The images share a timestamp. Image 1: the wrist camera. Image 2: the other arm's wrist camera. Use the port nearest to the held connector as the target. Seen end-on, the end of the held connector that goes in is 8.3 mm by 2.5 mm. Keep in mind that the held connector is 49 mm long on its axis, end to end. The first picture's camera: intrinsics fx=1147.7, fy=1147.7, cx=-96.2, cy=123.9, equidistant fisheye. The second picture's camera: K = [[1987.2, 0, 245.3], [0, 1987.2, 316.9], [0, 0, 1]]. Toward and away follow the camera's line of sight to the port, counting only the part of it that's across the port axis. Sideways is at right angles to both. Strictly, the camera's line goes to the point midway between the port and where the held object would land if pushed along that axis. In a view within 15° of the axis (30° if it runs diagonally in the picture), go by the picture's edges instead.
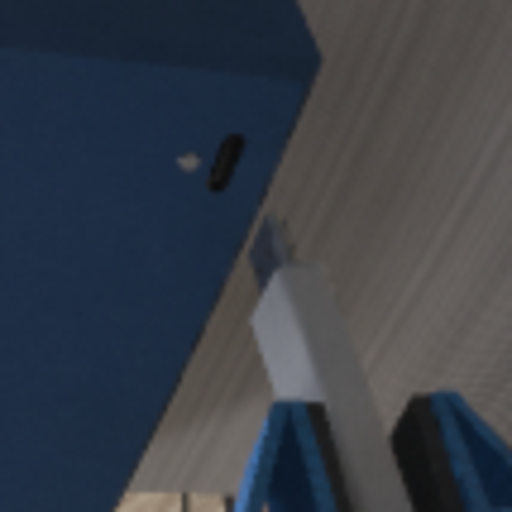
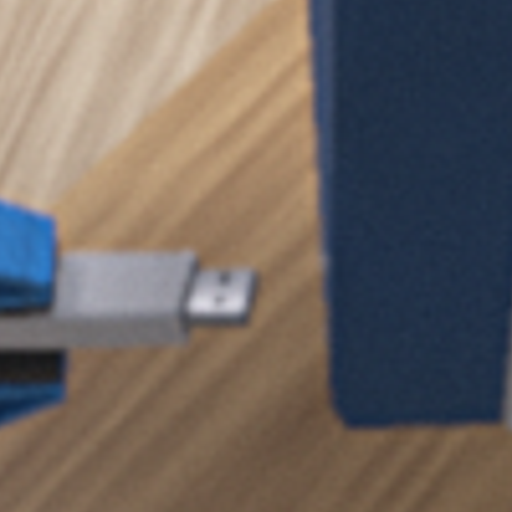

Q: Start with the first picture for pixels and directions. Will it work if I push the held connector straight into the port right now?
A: Not yet. Tilt the held connector's back end 4 degrees left and 13 degrees towards the camera, pivoting on its tip. Turn it 7 degrees clockwise, as seen from its back end. Shift the held connector 2.0 mm left and 3.7 mm towards the camera. Then slide it straight in.
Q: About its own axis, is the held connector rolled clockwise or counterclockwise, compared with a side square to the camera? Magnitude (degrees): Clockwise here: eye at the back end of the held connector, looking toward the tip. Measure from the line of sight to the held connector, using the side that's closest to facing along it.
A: 26 degrees clockwise
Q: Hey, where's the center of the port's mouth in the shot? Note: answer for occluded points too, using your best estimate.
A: (225,164)
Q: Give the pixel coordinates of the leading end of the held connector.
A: (265,234)
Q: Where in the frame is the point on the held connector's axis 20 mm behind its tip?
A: (325,404)
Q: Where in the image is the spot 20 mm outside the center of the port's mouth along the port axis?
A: (264,305)
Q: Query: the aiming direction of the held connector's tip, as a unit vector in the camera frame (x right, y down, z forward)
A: [-0.14, -0.77, 0.62]
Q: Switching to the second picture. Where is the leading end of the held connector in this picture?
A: (252,297)
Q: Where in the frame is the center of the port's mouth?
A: (325,290)
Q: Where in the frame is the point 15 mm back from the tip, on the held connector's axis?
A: (123,299)
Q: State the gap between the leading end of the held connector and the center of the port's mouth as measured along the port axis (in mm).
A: 7.9
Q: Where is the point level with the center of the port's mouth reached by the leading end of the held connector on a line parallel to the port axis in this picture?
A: (324,295)
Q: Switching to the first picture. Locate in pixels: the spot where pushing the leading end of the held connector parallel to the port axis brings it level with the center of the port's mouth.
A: (249,182)
